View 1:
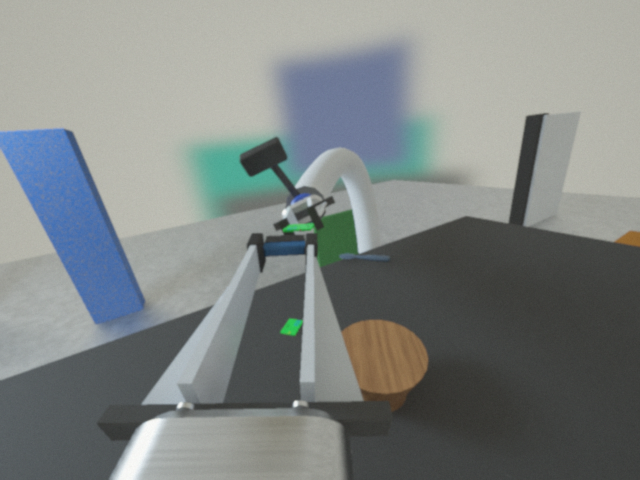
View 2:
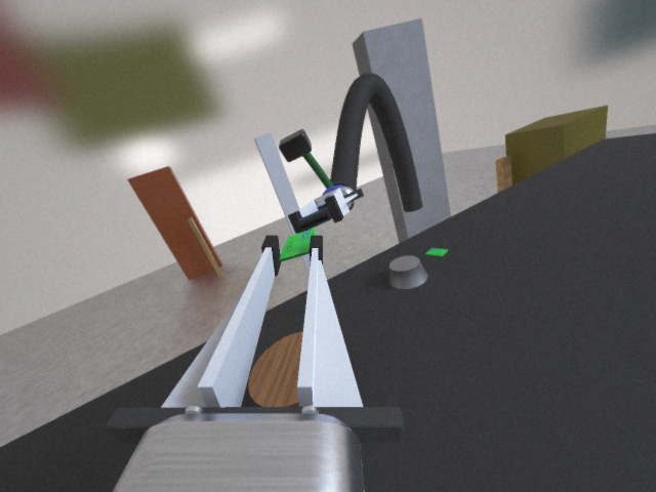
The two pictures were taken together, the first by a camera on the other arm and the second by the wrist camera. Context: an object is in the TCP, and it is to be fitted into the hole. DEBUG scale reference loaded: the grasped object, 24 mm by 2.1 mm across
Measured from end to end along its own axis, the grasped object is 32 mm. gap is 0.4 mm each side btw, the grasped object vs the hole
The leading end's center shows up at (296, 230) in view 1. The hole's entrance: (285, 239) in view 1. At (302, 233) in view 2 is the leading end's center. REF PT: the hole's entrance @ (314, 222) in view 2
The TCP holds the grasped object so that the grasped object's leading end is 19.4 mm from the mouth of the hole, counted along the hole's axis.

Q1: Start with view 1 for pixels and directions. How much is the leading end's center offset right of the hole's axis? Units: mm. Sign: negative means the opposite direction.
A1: 8.9
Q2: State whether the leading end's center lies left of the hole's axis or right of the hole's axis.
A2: right
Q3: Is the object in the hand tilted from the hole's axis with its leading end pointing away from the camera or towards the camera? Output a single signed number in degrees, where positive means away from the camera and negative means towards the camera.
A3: -9
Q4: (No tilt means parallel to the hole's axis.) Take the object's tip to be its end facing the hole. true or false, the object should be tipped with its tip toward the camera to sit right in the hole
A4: false
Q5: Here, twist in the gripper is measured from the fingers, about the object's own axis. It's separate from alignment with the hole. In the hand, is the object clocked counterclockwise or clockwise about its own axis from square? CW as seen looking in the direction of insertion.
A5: counterclockwise
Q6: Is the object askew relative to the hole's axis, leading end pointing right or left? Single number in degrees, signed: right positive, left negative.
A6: -11
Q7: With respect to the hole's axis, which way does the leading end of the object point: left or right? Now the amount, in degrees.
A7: left, 11°
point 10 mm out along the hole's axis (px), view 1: (286, 234)
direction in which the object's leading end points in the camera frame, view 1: [-0.08, 0.20, -0.98]
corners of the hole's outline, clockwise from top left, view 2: (300, 226), (326, 215), (327, 218), (301, 229)
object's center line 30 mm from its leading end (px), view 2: (294, 255)
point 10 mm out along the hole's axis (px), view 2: (313, 225)
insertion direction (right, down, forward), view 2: [0.00, -0.35, 0.94]
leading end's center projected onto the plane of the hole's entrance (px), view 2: (304, 226)
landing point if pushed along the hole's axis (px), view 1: (297, 238)
